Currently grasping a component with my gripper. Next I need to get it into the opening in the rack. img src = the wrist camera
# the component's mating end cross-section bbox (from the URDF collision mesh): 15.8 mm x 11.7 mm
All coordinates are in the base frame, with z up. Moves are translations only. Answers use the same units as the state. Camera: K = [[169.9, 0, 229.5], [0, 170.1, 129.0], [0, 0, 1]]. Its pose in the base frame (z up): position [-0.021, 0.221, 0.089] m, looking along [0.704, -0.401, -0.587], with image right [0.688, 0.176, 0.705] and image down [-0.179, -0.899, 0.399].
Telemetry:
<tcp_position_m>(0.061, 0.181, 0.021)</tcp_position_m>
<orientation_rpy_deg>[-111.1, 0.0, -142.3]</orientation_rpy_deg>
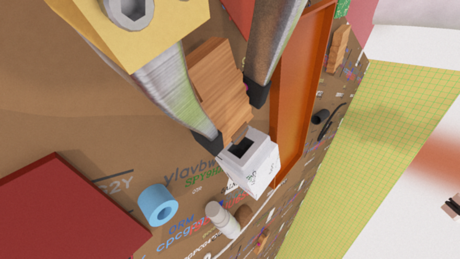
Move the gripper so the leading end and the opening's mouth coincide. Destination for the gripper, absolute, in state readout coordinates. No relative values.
(0.067, 0.172, 0.020)
